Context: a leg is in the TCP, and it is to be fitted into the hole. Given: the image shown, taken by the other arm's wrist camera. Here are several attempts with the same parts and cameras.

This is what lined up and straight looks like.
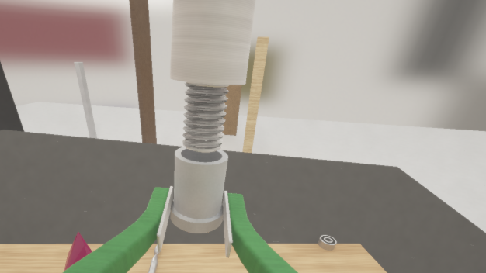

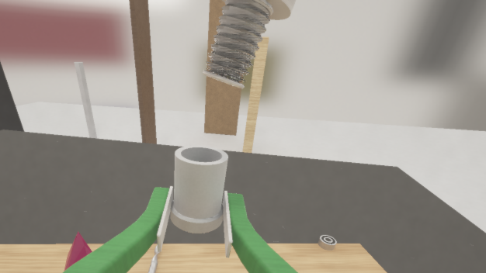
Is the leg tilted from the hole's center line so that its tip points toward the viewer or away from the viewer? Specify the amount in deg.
toward, 4°
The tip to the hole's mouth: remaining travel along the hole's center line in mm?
27 mm

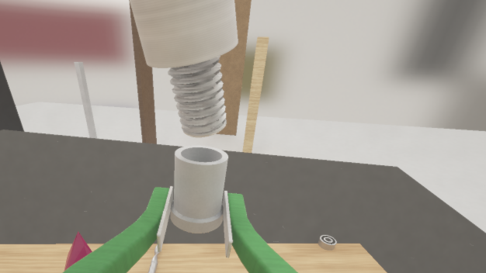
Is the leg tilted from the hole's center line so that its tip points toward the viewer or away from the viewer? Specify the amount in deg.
away, 15°
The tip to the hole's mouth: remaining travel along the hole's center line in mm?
13 mm

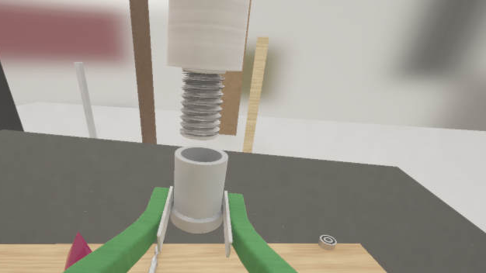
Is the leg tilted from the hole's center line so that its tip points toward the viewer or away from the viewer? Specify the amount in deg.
0°
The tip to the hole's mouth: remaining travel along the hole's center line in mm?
7 mm

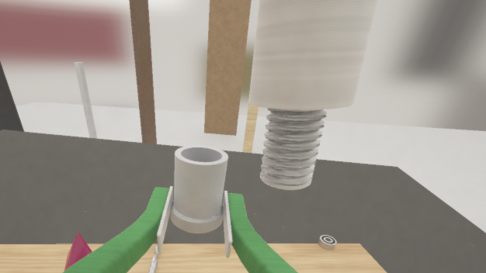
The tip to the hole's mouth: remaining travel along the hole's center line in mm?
2 mm

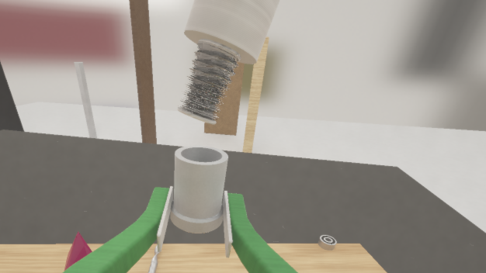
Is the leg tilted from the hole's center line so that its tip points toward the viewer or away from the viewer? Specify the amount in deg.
toward, 7°
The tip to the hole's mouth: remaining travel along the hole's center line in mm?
14 mm
